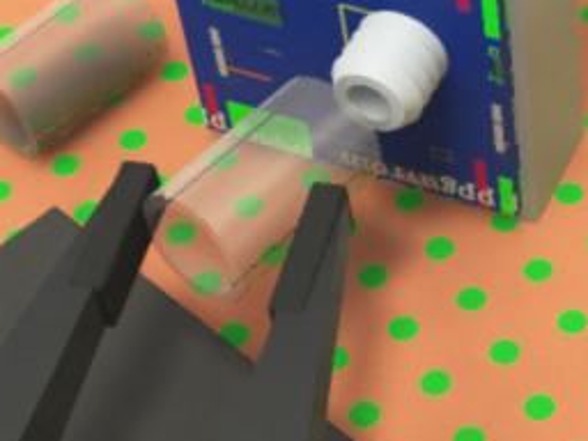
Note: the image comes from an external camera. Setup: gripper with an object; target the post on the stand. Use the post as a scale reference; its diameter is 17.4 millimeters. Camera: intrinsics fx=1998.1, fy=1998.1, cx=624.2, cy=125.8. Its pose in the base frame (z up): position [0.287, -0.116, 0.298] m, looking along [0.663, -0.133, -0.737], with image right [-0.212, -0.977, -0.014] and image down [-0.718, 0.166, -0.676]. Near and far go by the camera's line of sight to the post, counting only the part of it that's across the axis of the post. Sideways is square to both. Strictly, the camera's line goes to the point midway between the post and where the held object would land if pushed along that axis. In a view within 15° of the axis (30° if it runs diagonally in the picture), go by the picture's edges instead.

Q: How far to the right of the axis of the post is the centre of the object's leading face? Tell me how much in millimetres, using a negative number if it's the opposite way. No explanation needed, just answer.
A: -3

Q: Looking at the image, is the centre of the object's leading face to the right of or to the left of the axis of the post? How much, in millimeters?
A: left, 3 mm

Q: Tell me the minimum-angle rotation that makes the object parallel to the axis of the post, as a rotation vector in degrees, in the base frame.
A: [-2, -3, 15]

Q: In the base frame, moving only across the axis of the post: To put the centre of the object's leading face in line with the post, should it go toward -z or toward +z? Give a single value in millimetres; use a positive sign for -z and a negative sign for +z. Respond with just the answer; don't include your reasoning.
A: -4

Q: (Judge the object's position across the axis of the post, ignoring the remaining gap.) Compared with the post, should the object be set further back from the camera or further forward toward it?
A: Further forward

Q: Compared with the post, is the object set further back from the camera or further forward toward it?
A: Further back

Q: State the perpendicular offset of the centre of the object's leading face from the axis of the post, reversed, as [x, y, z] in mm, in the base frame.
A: [-2.8, -4.3, 4.0]

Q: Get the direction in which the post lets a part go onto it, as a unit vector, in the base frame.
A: [0.84, -0.54, 0.00]

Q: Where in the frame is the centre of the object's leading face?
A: (333, 129)

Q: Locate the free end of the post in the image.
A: (368, 102)

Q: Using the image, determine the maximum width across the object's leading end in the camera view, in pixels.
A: 129 px

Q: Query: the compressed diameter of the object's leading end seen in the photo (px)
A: 64 px

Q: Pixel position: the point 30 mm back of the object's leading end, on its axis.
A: (213, 231)

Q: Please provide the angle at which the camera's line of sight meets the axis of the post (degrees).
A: 54°

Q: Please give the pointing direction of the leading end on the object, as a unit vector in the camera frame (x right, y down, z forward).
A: [0.58, -0.57, 0.59]

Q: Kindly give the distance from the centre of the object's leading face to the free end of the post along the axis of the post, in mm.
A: 5 mm

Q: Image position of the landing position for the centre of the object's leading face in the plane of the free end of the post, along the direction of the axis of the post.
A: (344, 110)

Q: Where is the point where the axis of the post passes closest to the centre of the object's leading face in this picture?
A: (357, 121)
